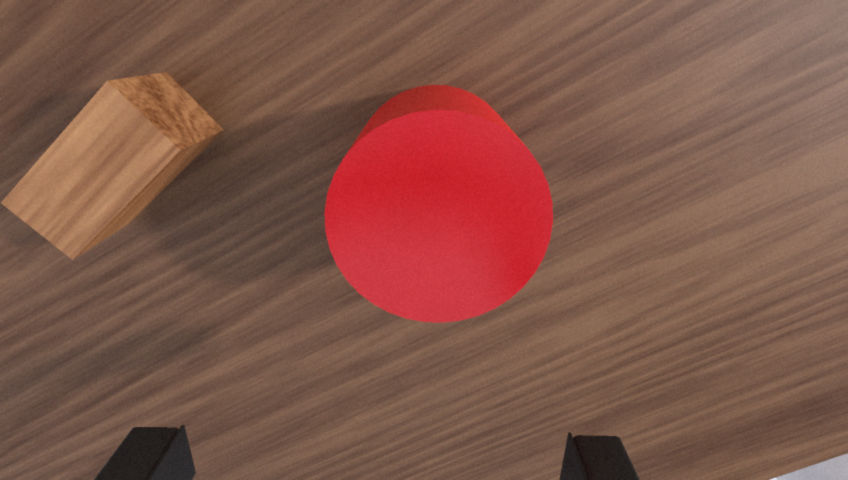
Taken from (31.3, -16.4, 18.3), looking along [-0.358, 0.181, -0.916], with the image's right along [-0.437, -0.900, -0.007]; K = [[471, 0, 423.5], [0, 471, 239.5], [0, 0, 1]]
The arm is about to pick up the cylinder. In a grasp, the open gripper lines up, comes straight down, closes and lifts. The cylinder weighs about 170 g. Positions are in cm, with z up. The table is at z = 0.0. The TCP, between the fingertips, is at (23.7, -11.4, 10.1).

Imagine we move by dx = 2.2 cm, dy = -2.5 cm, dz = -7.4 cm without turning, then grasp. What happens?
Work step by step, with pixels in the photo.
Open fingertips: (307, 216) and (555, 221)
Their height above the table: 2.7 cm
Way in: clear.
The fingers overlap it by 3.6 cm from their tips.
Width at the pads: 6.1 cm
Once gripped, the pads press on it about 10° from head-on.
Weight: about 170 g
Center of mass: (436, 191), 1.2 cm horizontally from the middle of where it's gripped
The pads can hold that.
Answer: It's held firmly, and lifts cleanly.

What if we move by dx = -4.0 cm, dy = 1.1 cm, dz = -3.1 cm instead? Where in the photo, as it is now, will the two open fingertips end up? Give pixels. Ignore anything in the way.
(280, 463) and (545, 468)

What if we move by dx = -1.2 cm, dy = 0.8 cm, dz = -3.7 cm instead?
(245, 390) and (520, 395)
